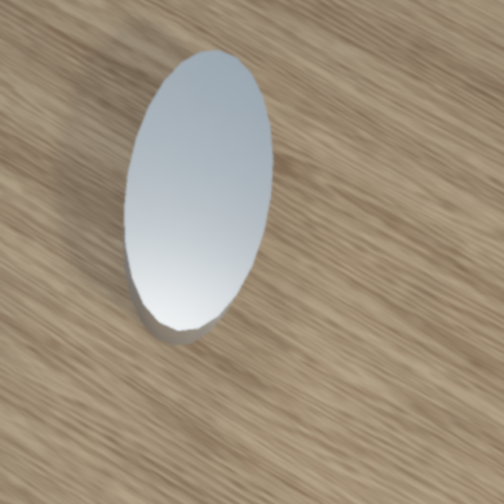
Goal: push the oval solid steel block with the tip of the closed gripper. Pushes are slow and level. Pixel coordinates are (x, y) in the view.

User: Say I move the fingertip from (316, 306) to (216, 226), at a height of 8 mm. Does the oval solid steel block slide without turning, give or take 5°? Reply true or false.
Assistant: true
